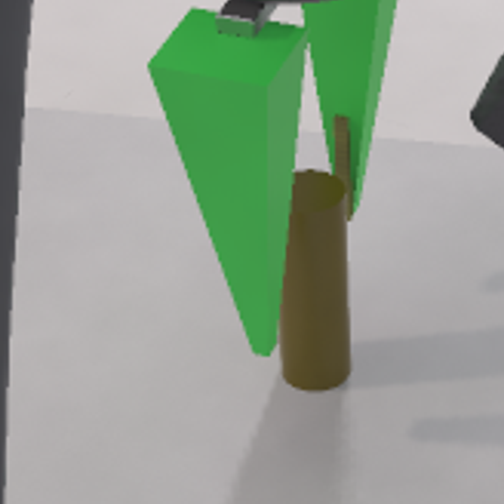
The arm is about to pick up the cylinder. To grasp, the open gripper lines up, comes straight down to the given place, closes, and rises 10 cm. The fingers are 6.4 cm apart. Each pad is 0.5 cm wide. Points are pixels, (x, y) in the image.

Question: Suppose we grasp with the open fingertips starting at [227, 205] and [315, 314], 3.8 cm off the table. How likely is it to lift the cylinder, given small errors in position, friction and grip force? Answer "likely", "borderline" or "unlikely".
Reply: borderline
